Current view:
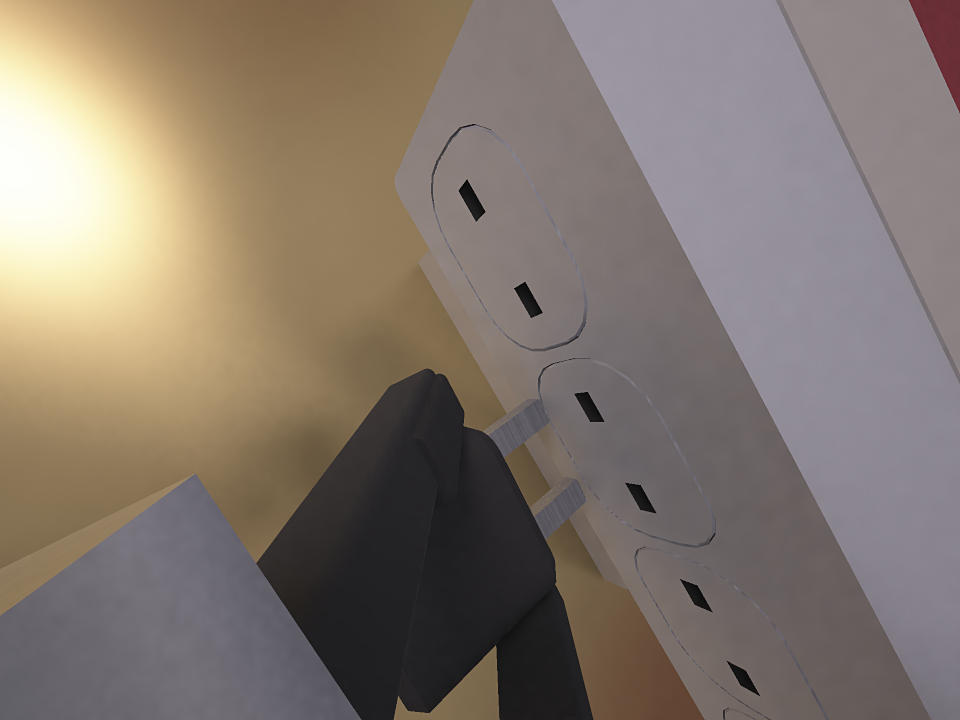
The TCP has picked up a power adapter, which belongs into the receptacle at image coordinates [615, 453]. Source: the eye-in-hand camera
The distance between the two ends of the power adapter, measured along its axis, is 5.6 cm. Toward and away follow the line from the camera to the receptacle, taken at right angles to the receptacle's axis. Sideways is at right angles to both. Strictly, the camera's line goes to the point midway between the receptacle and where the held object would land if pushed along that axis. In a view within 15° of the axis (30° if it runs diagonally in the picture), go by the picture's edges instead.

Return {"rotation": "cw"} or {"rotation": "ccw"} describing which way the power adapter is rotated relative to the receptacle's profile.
{"rotation": "cw"}

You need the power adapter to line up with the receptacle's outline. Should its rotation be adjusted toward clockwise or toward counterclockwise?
It should be adjusted toward counterclockwise.

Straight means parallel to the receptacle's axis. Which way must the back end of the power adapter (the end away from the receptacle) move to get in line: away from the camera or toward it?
Away from the camera

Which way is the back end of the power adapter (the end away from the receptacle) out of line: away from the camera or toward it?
Toward it

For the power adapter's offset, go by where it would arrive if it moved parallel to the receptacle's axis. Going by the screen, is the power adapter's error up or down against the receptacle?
The error is up on the screen.

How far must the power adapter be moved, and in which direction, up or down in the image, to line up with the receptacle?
8 mm down

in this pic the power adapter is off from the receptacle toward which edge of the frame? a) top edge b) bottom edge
a

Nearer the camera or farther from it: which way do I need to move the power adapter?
Nearer the camera.
